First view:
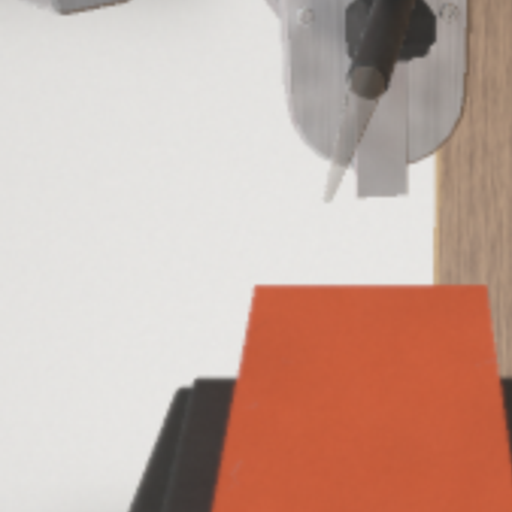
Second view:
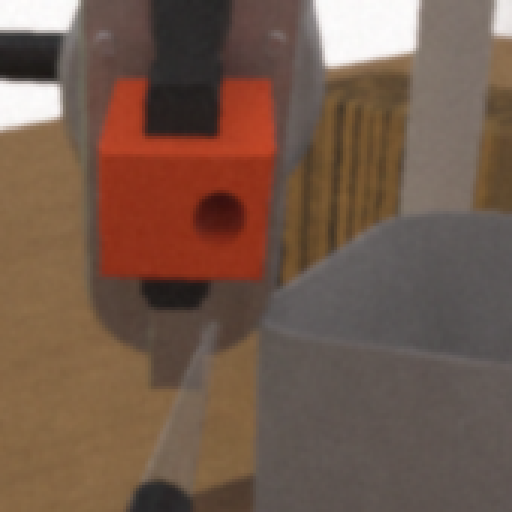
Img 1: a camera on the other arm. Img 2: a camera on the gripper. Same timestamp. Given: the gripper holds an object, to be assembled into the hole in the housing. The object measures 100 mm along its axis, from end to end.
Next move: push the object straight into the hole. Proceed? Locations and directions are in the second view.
No. Swing the object's rear end 9° right and 9° to the near side, pivoting on its leading end. Move the object 9 mm to the far side. Then push it straight in.
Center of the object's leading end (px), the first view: (327, 199)
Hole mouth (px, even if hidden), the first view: (373, 446)
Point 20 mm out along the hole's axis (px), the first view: (374, 354)
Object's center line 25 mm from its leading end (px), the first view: (353, 122)
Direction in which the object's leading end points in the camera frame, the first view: [-0.16, 0.73, -0.66]
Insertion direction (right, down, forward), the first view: [0.00, 0.63, -0.77]
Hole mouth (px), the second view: (219, 219)
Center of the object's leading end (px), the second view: (213, 324)
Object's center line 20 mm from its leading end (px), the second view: (189, 406)
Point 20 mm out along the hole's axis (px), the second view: (217, 259)
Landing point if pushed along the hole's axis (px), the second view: (219, 173)
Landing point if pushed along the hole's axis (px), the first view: (304, 443)
